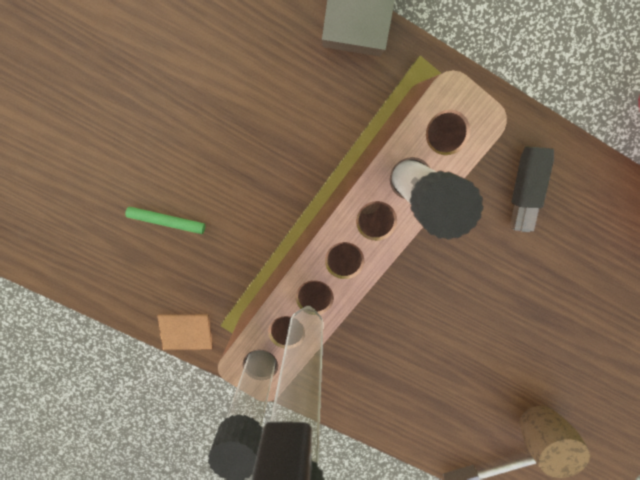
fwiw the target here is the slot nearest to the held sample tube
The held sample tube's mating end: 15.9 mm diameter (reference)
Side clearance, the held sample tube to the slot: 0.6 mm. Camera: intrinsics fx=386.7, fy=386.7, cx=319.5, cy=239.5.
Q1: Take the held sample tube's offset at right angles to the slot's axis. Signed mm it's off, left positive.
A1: 3 mm
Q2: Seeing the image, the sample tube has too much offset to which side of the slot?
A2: The left
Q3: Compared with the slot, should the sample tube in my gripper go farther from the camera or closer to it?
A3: It should go closer to the camera.
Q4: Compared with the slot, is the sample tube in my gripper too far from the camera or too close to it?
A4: It's too far from the camera.
